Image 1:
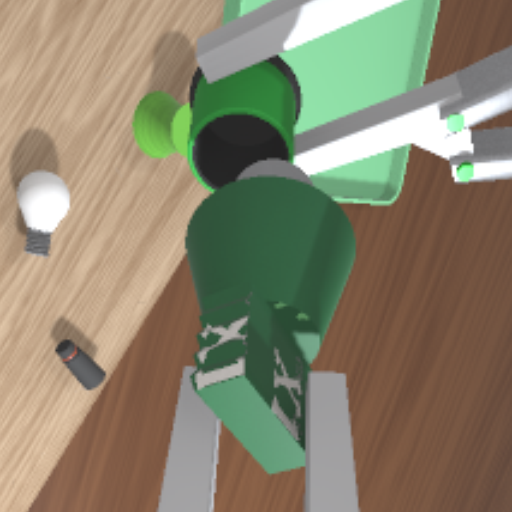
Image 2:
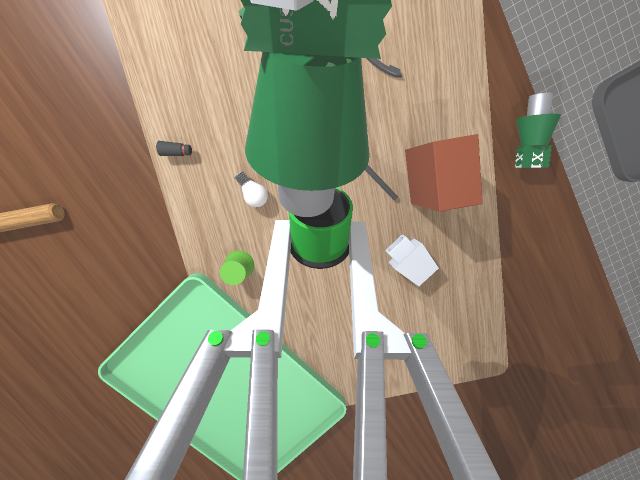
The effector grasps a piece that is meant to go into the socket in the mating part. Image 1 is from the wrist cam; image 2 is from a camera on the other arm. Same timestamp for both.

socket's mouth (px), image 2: [320, 205]
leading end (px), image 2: [306, 197]
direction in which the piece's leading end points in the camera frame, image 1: [0.05, -0.80, 0.59]
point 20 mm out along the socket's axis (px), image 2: [321, 162]
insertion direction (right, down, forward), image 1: [0.03, -0.84, 0.54]
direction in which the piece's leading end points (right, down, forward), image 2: [-0.08, 0.61, 0.78]
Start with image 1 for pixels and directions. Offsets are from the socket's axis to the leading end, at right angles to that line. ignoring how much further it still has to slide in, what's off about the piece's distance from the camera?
it's too far
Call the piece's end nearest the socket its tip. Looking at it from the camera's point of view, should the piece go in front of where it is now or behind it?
front
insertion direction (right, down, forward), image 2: [-0.02, 0.62, 0.78]
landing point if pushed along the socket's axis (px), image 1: [275, 166]
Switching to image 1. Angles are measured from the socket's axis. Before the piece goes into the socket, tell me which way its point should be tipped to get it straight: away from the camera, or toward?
Toward
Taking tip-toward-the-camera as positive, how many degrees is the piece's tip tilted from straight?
-3 degrees
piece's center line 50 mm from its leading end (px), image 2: [313, 28]
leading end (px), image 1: [274, 194]
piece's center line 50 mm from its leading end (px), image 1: [263, 354]
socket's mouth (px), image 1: [240, 158]
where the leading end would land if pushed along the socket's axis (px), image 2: [306, 217]
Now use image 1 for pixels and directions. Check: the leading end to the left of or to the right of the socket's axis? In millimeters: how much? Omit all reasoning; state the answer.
right, 8.3 mm
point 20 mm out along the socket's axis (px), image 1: [236, 215]
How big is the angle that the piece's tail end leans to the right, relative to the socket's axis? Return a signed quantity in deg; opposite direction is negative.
-1
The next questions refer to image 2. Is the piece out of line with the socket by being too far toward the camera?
Yes
